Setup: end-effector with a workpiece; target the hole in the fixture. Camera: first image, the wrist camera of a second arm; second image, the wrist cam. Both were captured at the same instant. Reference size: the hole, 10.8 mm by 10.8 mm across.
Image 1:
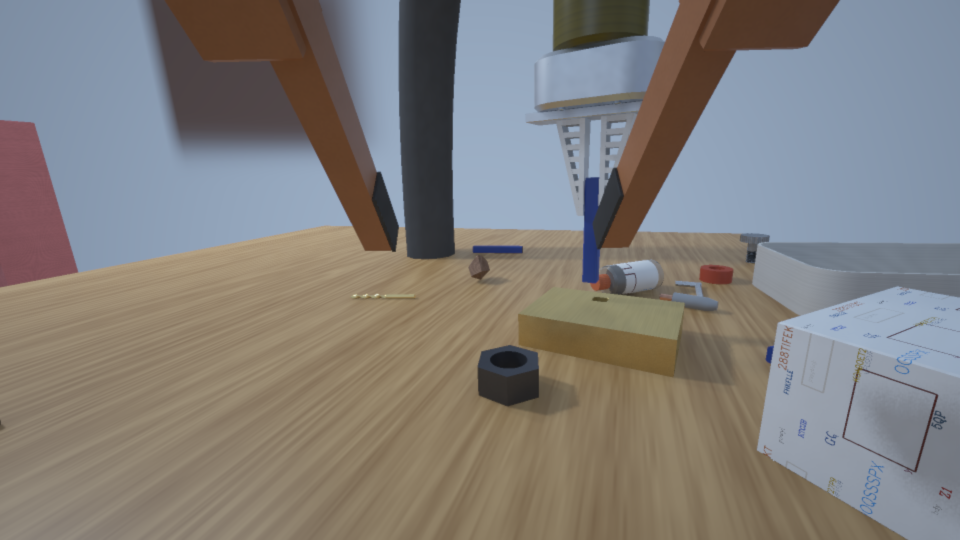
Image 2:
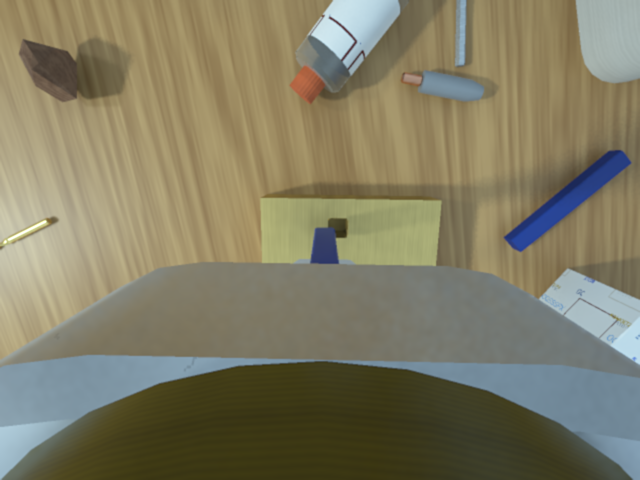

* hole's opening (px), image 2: [337, 228]
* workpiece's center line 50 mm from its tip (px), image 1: [592, 212]
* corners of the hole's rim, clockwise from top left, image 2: [328, 218], [348, 218], [347, 238], [327, 237]
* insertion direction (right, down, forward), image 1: [0.03, 0.97, 0.24]
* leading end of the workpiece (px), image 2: [324, 237]
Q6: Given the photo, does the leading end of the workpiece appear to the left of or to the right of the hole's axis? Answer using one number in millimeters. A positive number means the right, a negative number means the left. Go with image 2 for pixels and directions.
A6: -7
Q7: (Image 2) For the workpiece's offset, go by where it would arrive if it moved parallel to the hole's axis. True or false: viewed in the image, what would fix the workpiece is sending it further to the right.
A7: True
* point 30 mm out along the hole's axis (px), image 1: [601, 259]
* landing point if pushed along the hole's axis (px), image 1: [589, 298]
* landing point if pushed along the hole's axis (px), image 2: [324, 232]
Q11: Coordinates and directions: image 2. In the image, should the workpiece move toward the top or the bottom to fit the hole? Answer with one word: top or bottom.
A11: top
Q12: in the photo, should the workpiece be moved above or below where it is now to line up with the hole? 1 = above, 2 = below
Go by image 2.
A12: 1
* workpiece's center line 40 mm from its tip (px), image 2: [324, 260]
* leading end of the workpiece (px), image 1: [590, 281]
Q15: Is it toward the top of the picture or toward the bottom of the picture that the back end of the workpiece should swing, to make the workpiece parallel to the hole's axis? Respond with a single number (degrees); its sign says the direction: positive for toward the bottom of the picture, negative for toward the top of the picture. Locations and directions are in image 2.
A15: -1
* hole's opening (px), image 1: [600, 299]
